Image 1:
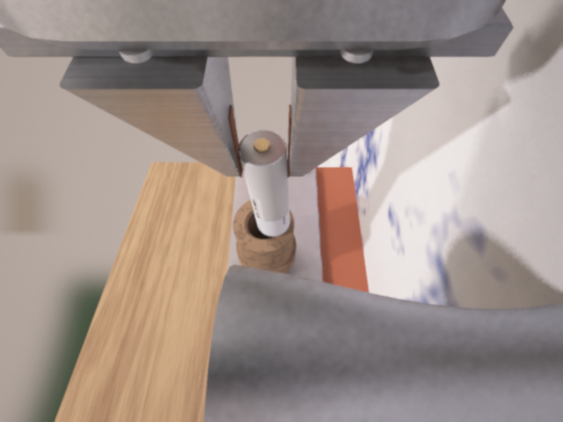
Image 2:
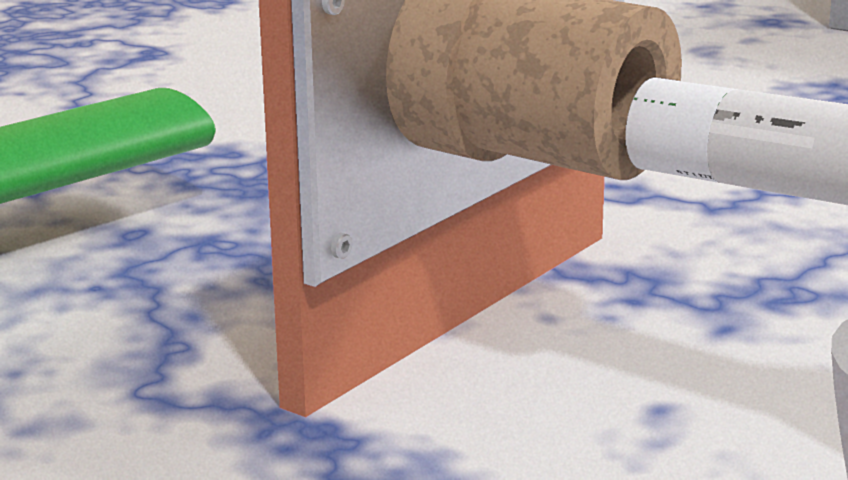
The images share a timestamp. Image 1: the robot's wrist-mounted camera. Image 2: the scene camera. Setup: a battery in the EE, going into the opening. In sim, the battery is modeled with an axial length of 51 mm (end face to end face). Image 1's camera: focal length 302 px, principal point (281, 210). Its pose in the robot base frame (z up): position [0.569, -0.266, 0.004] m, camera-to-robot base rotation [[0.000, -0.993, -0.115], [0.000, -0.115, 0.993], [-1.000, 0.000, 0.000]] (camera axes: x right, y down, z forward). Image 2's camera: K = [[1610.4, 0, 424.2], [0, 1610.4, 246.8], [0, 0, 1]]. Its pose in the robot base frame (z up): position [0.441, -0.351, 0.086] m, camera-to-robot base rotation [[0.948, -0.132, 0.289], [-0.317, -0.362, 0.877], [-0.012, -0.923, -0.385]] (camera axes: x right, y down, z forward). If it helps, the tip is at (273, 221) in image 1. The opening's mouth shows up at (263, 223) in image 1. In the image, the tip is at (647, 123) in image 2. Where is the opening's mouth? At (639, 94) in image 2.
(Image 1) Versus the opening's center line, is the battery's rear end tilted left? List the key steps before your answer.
Tip at (273, 221)
50 mm back along its center line: (262, 146)
If it were straight, that would be at (269, 146)
The difference has a component of 7.5 px left
At about 3.42 px/mm, that's 7.5 / 3.42 = 2.2 mm
Its rear end leans asin(2.2 / 50) = 3° that way, so its tip points right
Answer: yes
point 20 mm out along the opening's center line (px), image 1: (260, 200)
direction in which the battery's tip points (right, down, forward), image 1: [0.04, 0.47, 0.88]
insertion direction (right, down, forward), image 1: [0.00, 0.47, 0.88]
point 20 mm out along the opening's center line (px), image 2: (757, 117)
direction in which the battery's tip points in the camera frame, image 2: [-0.80, -0.18, 0.57]
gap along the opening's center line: 1.5 mm
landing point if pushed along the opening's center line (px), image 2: (638, 121)
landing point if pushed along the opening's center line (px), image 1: (273, 223)
